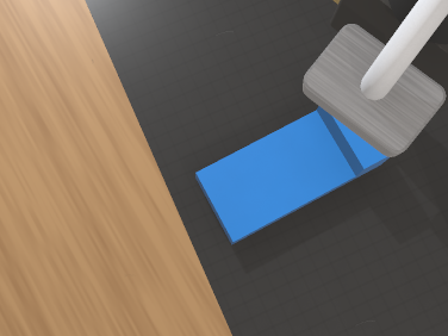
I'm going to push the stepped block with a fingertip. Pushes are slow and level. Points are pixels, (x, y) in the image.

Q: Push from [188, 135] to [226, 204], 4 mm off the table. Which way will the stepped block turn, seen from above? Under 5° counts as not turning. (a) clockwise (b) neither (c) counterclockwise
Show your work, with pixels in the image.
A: In the image, it goes mostly down.
The center of mass is at [303, 160].
The push's line passes left of the center of mass.
Pushing down, left of the center of mass, turns it counterclockwise.
Answer: c
